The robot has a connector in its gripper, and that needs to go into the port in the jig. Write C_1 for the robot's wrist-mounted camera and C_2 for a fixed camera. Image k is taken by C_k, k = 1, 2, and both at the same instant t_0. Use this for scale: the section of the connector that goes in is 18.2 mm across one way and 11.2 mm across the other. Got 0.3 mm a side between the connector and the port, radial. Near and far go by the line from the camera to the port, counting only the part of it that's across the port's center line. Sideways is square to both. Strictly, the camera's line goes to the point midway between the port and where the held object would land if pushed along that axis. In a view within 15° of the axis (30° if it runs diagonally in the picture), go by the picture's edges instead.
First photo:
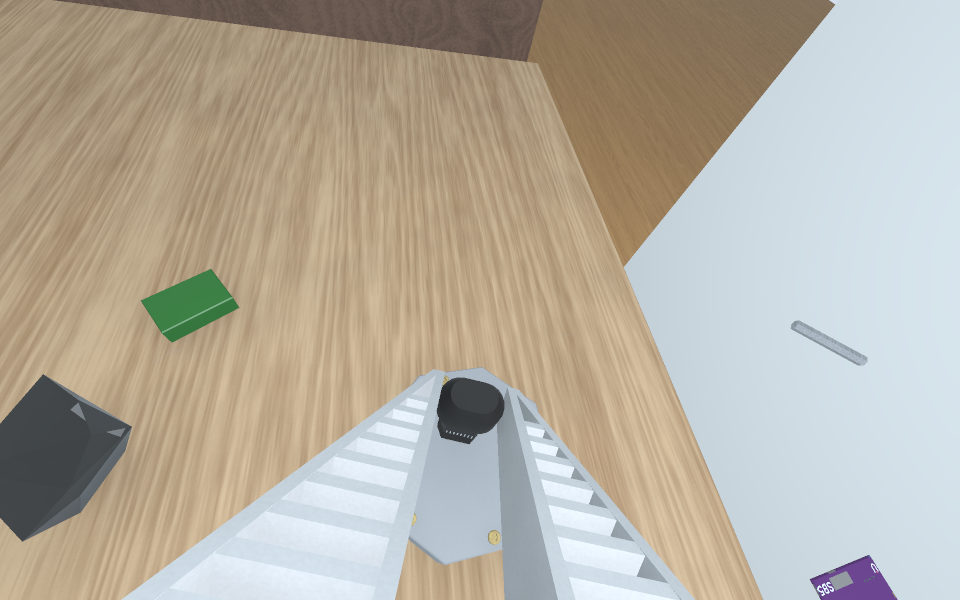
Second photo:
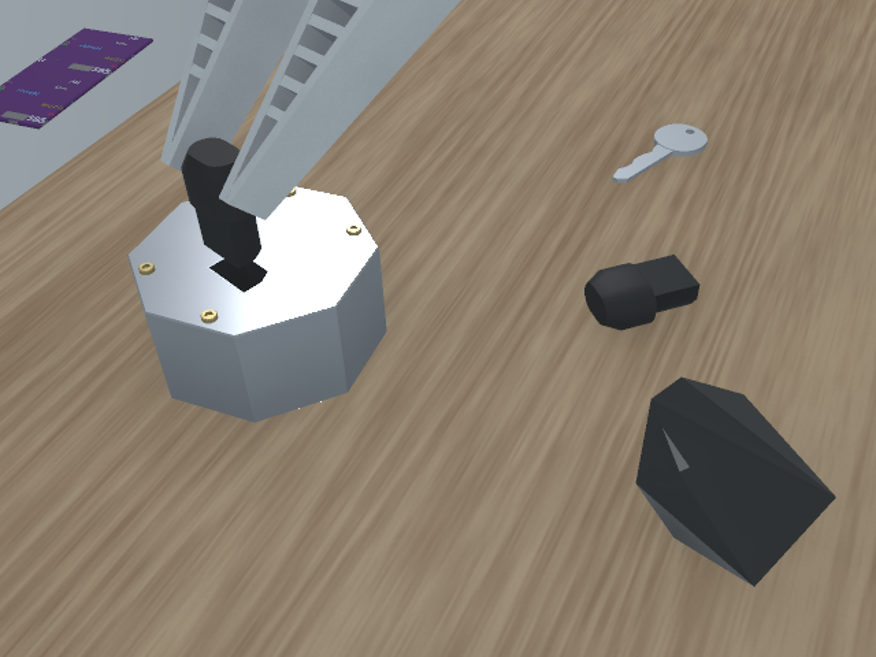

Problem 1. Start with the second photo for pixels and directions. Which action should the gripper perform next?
It's lined up and straight, so slide it straight in.
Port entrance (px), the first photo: (457, 427)
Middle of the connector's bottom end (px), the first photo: (461, 422)
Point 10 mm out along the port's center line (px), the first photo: (460, 421)
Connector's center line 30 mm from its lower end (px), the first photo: (472, 400)
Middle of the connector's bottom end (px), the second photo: (235, 248)
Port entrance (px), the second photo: (240, 271)
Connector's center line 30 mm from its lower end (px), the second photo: (217, 167)
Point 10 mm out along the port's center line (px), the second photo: (235, 246)
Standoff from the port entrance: 8.9 mm
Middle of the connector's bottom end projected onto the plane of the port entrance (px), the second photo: (240, 271)
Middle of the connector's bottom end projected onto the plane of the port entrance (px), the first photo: (458, 428)
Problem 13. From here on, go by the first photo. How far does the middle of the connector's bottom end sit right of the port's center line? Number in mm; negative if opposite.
0.3
